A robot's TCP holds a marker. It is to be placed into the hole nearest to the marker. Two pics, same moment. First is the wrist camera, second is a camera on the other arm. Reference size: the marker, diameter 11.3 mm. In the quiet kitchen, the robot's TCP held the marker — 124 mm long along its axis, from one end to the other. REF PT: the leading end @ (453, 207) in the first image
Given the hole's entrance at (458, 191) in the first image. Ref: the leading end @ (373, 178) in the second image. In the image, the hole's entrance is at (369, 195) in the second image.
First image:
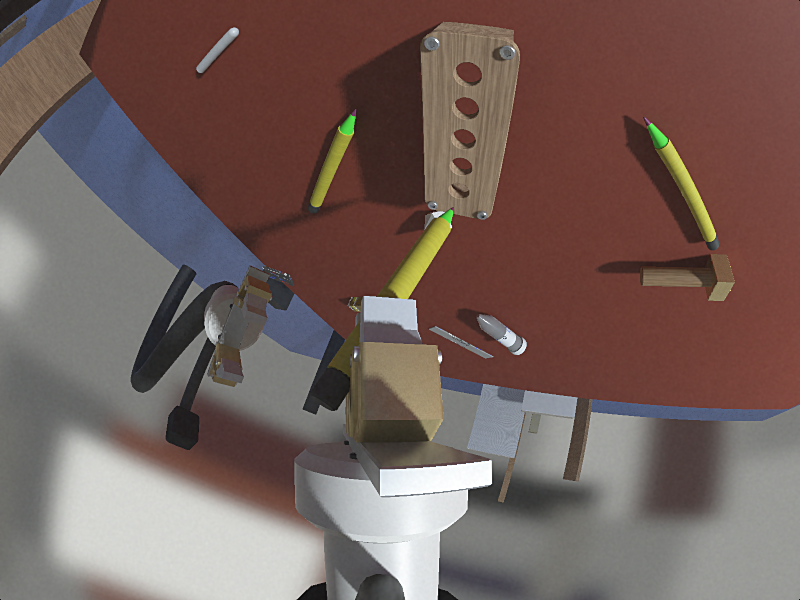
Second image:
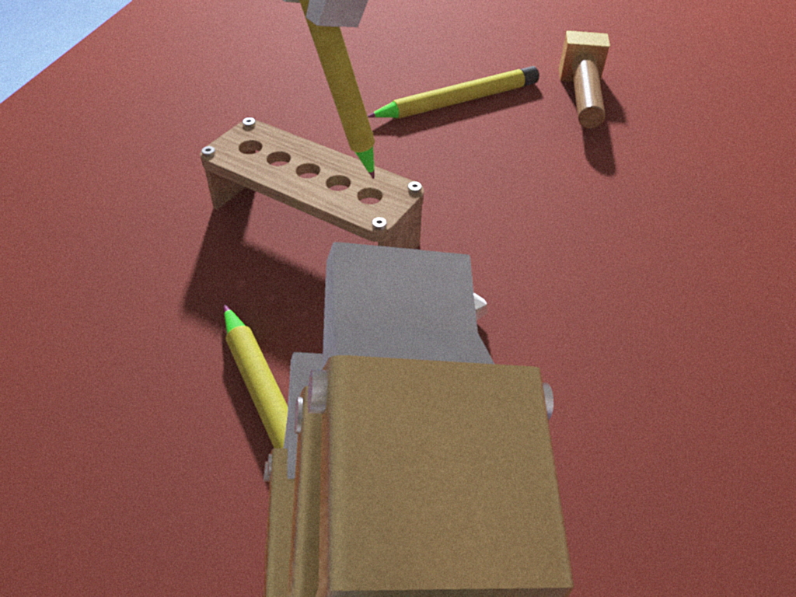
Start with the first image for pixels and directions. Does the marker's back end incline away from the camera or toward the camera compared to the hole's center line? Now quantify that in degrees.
Toward, 9°
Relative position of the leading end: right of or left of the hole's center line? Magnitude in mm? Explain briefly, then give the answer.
Leading end at (453, 207), hole at (458, 191)
Gap along the axis ≈ 11.9 mm
Pushed straight in, it lands at (457, 194)
Its miss has a component of 0.9 px left
Scale that way ≈ 1.71 px/mm
Offset = 0.9 / 1.71 = 0.5 mm
Answer: Left, 0.5 mm
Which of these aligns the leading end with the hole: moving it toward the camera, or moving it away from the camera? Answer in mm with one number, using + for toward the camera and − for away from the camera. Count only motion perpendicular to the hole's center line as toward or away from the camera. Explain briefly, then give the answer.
The first image: leading end at (453, 207), hole at (458, 191)
The second image: leading end at (373, 178), hole at (369, 195)
Let g be the gap along the axis, d the offset away from the first image's camera, and s the offset to the right in the first image
s ≈ -0.5 mm
In the first image it looks 10.1 mm out along the axis: 0.67 g + 0.74 d = 10.1
In the second image it looks 8.0 mm out along the axis: 0.78 g - 0.41 d + 0.47 s = 8.0
Solving: g = 12.0 mm, d = 2.8 mm
Answer: 2.8
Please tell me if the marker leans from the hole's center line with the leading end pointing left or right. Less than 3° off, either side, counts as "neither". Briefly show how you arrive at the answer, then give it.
Leading end at (453, 207)
50 mm back along its center line: (415, 263)
If it were straight, that would be at (431, 280)
The difference has a component of 20.0 px left
At about 2.15 px/mm, that's 20.0 / 2.15 = 9.3 mm
Its back end leans asin(9.3 / 50) = 11° that way, so its leading end points right
Answer: Right
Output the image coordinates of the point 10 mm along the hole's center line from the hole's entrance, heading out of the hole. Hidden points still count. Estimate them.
(455, 202)
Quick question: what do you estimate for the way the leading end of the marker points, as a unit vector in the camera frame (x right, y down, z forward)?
[0.46, -0.71, 0.54]
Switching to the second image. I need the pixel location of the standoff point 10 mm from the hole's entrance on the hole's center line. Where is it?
(369, 178)
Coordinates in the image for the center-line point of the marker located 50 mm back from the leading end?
(342, 82)
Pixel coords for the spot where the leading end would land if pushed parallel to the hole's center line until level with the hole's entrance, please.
(373, 198)
